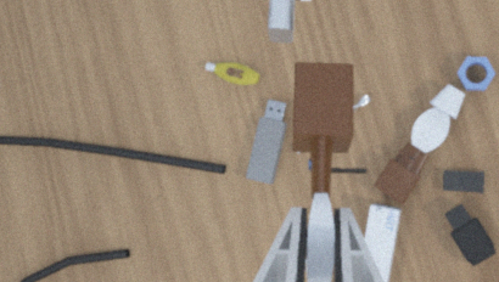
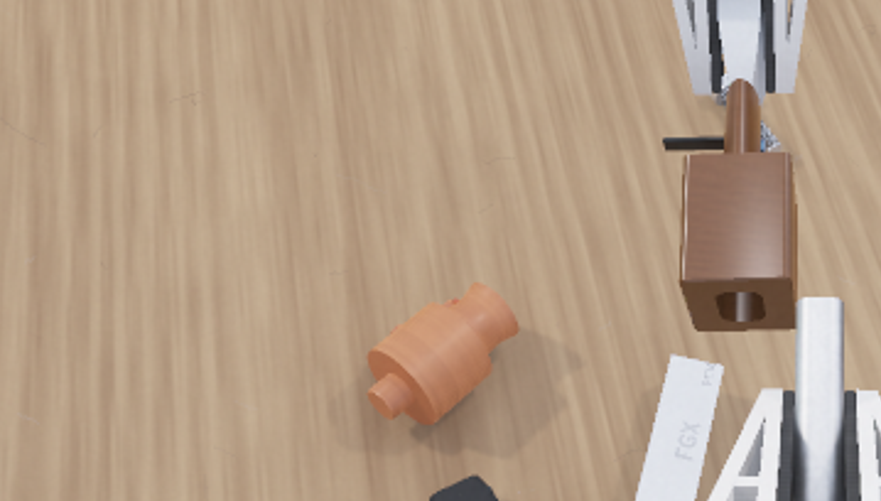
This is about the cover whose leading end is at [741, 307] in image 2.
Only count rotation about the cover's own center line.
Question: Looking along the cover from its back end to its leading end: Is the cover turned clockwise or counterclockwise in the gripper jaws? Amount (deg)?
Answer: 2 deg clockwise

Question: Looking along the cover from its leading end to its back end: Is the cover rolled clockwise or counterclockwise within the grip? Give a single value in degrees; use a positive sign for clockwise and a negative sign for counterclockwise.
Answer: -2
